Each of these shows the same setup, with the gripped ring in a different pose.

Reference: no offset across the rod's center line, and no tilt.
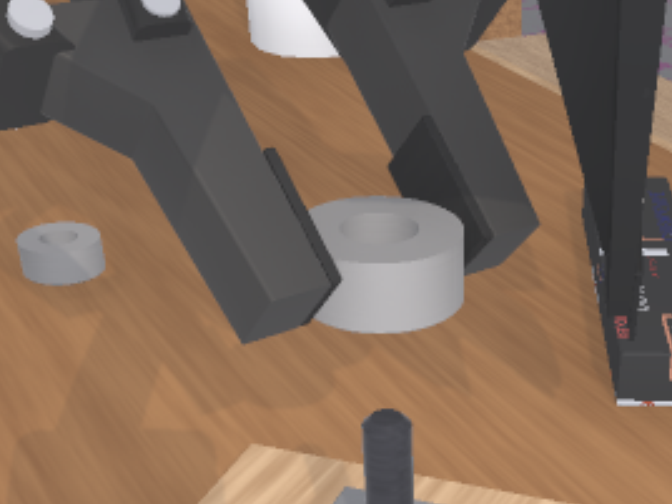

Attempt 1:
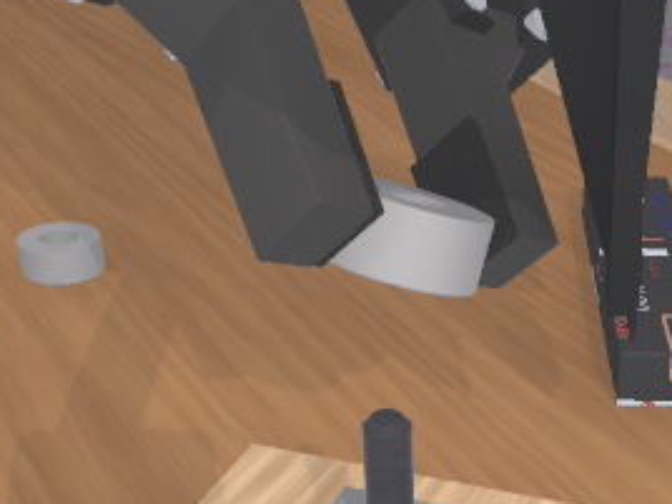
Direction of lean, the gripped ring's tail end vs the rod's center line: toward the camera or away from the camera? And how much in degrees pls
Away, 14°

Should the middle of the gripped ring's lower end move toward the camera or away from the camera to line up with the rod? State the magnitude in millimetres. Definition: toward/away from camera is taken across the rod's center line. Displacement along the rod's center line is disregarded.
Away, 2.3 mm

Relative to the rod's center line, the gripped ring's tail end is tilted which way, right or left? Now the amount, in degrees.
Right, 16°

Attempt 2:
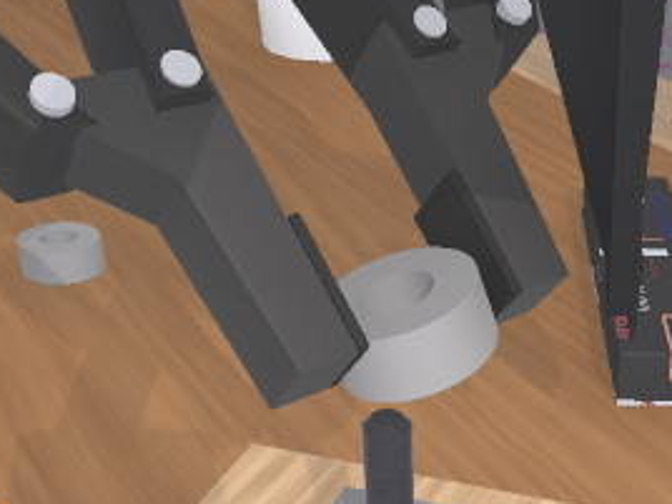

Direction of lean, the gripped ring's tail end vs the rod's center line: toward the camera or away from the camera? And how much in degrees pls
Toward, 3°

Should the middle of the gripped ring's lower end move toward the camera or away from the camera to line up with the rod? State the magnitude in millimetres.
Away, 5.3 mm

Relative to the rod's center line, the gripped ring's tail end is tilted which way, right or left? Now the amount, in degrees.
Left, 17°

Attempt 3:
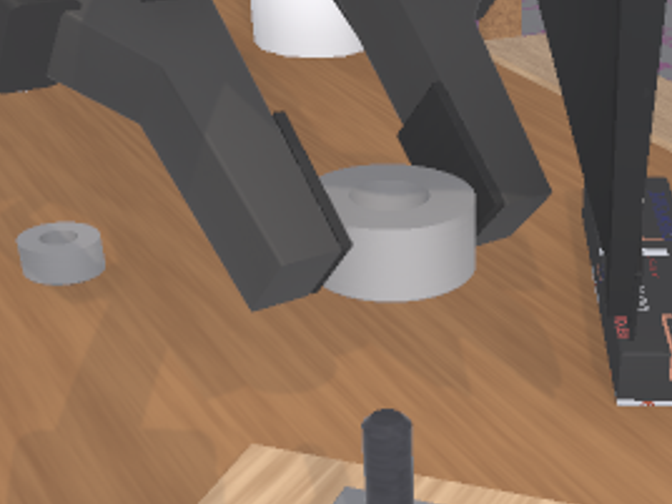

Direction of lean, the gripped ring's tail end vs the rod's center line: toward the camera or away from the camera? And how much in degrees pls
0°

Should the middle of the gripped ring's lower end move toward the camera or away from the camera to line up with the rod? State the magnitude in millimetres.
Toward, 0.1 mm

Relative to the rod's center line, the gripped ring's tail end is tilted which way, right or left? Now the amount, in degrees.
0°

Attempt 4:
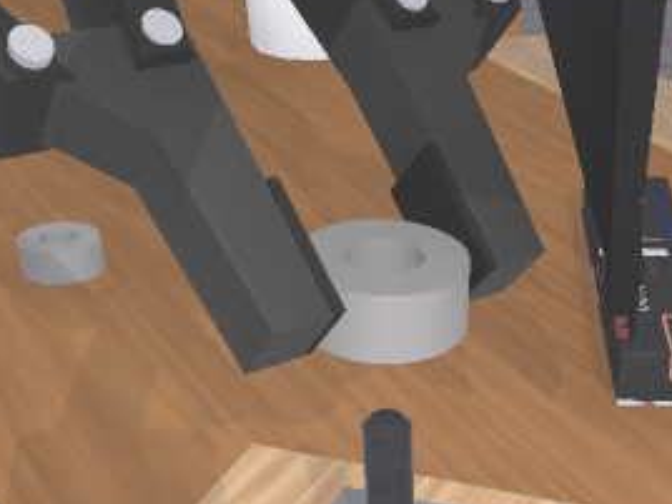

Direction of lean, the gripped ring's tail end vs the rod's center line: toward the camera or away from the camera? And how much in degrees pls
Toward, 2°

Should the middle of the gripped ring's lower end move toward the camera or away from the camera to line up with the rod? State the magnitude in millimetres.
Away, 3.4 mm

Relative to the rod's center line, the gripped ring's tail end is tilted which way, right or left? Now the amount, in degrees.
Right, 2°

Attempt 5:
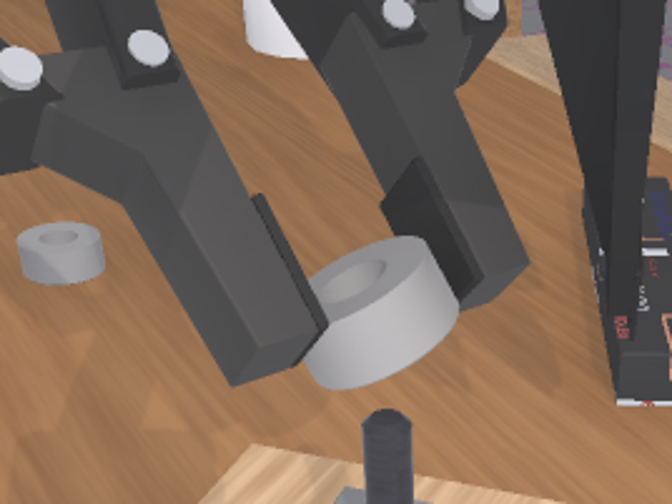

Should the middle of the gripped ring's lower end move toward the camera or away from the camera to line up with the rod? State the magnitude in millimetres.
Away, 1.7 mm

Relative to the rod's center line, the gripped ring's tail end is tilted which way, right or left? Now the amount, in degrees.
Left, 26°

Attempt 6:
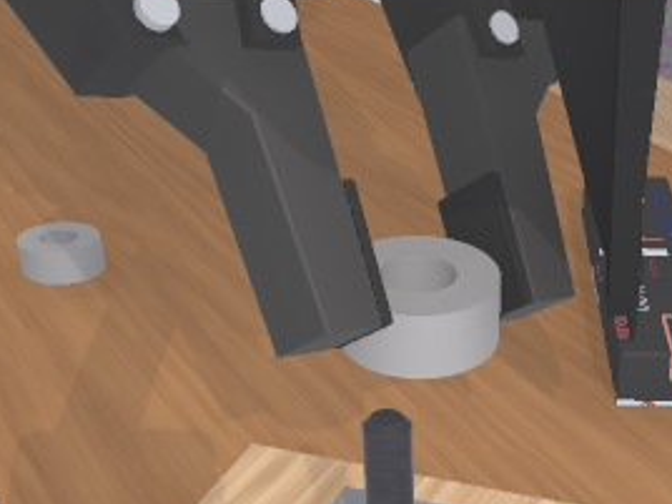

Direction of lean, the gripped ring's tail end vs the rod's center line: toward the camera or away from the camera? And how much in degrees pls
Toward, 4°

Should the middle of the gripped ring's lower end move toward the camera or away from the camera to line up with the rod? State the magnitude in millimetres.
Toward, 0.9 mm

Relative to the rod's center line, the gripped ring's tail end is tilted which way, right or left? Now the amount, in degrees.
0°

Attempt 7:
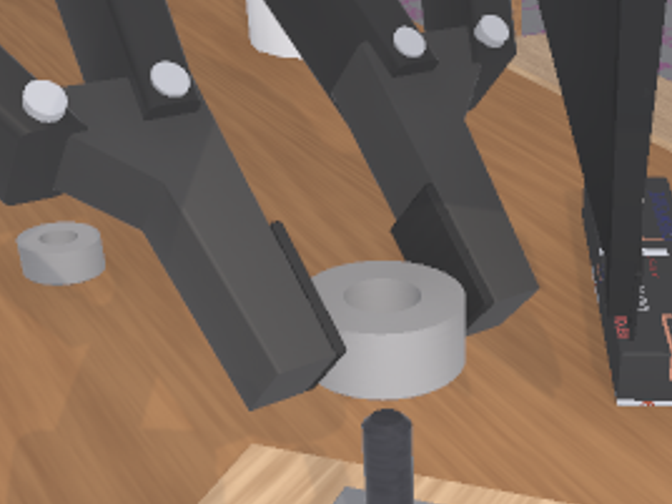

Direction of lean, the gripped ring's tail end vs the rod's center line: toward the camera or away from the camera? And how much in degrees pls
0°

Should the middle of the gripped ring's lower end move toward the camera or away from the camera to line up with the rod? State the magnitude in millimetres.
Away, 1.4 mm

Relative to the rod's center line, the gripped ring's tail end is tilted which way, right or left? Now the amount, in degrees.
0°
